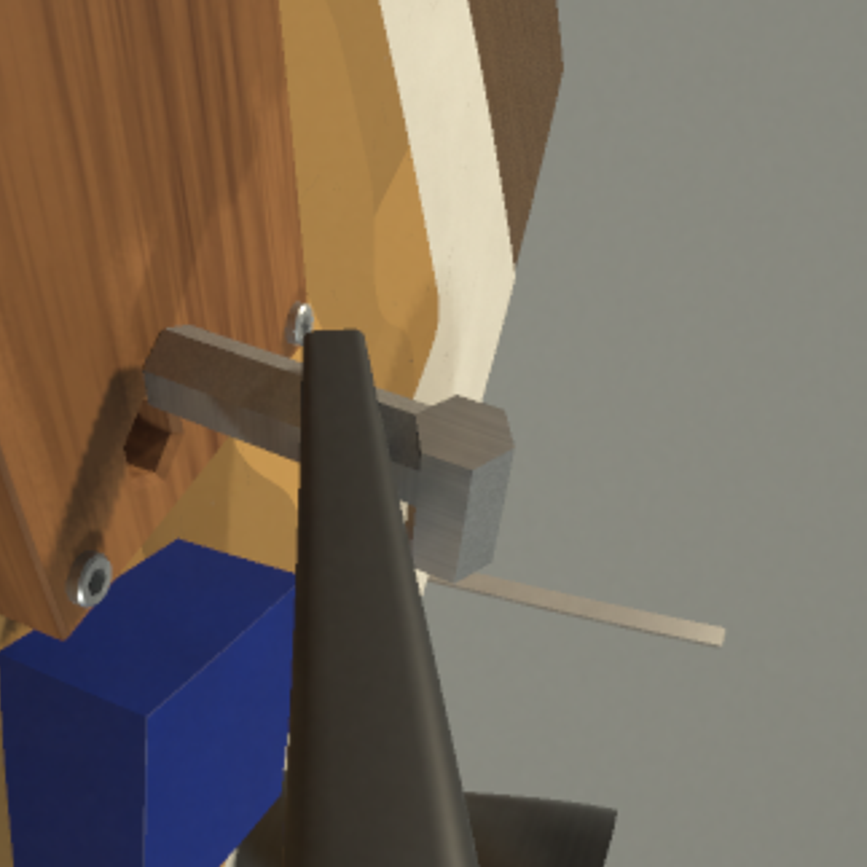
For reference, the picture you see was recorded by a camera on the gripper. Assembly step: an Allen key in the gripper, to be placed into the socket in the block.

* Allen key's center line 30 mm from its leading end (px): (419, 453)
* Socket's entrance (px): (155, 439)
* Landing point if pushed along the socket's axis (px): (141, 357)
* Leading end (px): (164, 362)
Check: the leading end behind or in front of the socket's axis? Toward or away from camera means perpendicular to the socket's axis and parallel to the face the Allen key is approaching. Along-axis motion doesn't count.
In front
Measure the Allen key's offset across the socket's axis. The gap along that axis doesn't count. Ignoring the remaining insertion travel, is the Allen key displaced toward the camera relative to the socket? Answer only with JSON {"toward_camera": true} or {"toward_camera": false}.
{"toward_camera": true}
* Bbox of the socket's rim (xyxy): [130, 399, 178, 480]
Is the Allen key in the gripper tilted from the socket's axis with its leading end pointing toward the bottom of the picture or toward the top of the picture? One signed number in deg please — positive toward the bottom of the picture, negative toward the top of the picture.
-7
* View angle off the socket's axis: 60 degrees
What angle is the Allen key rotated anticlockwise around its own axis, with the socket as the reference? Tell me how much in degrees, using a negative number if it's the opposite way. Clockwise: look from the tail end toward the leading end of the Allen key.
4
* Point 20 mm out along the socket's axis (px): (311, 479)
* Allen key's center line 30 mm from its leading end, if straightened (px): (428, 417)
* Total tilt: 7 degrees
